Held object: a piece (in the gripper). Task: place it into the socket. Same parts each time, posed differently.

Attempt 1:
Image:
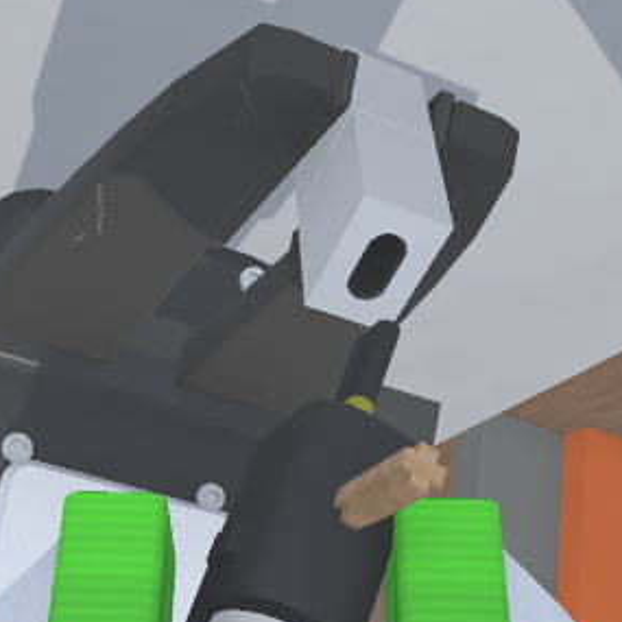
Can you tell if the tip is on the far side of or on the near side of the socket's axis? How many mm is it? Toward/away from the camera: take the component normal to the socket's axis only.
far side, 1.2 mm
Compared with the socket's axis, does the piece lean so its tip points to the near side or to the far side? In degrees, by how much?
near side, 10°
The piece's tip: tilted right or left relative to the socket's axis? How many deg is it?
right, 23°
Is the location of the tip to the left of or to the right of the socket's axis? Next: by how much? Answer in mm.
left, 0.7 mm
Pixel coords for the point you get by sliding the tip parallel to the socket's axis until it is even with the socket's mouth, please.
(370, 281)

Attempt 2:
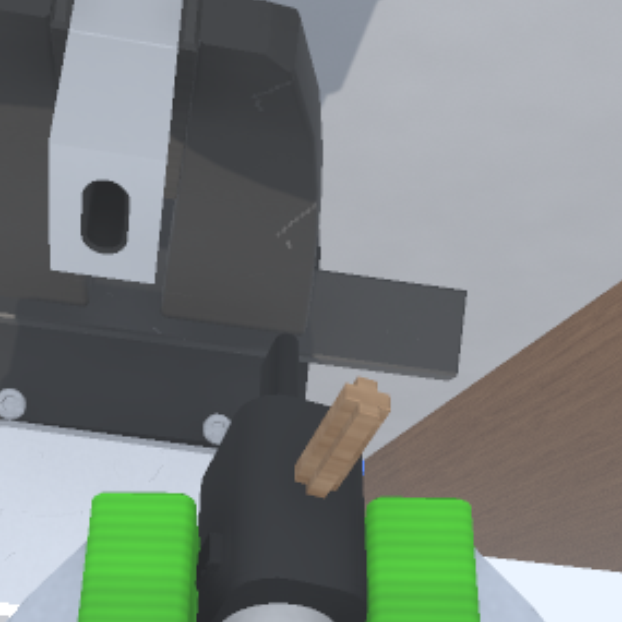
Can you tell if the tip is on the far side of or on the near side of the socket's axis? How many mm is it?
far side, 12.4 mm
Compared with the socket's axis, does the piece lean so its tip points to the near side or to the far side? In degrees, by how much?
far side, 2°
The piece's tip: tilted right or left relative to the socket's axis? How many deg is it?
0°
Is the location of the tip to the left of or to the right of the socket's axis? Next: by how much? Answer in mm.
right, 14.4 mm
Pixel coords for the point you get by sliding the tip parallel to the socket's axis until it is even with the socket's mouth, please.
(279, 352)

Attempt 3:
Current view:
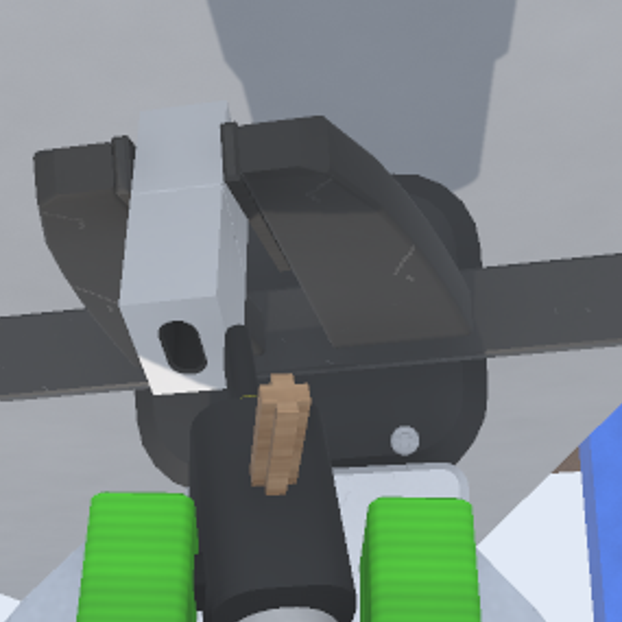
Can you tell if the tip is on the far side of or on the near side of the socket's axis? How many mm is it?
near side, 2.3 mm
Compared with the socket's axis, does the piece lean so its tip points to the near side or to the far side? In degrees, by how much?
far side, 2°
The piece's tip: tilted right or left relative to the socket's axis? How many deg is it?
left, 8°
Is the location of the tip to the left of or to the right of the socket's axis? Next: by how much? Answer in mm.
right, 4.5 mm
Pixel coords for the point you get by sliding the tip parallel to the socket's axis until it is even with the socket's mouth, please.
(236, 334)

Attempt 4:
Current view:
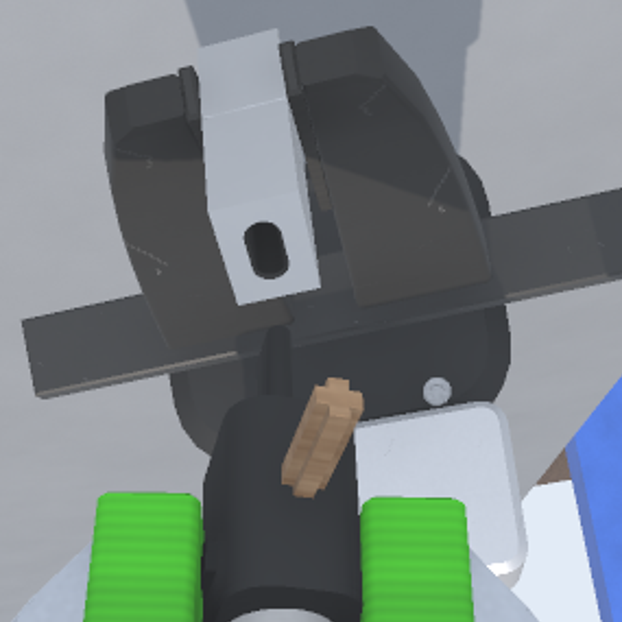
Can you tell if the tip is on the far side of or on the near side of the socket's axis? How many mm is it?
near side, 2.1 mm
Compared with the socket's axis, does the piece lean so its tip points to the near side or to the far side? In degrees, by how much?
near side, 1°
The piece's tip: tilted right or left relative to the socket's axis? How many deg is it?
right, 4°
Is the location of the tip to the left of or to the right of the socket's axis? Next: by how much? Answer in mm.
left, 0.2 mm
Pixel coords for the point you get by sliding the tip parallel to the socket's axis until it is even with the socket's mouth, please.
(262, 233)
